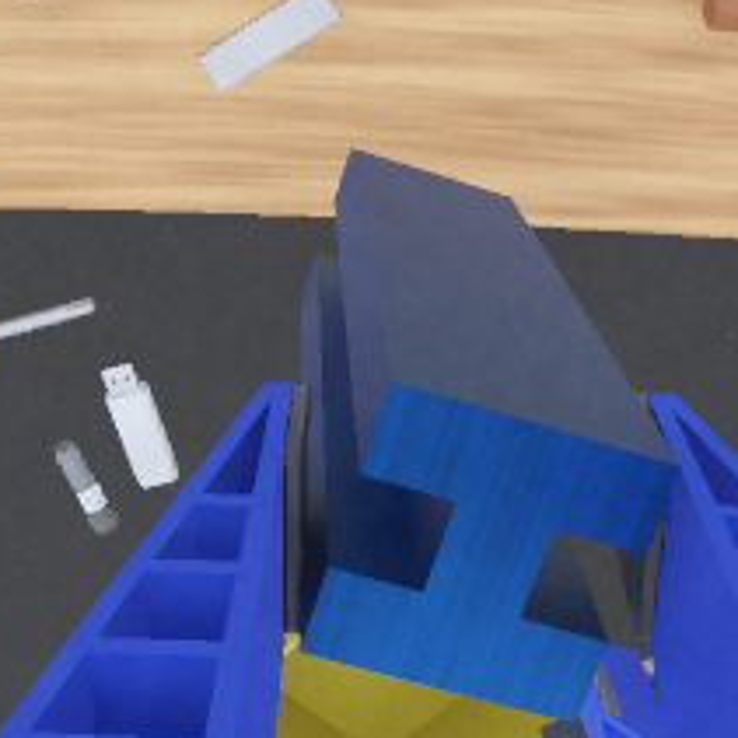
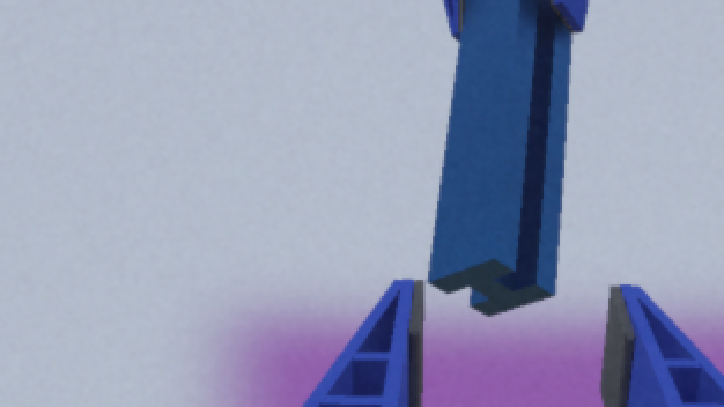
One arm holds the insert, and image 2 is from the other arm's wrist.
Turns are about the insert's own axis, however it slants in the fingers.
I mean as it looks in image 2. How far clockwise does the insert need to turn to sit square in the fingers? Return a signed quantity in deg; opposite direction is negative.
+16
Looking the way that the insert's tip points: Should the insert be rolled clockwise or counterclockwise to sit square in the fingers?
Counterclockwise
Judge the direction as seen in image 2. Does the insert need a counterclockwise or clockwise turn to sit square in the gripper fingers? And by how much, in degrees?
16° clockwise
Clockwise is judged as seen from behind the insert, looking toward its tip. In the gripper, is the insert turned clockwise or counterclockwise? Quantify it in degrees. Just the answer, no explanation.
16° clockwise
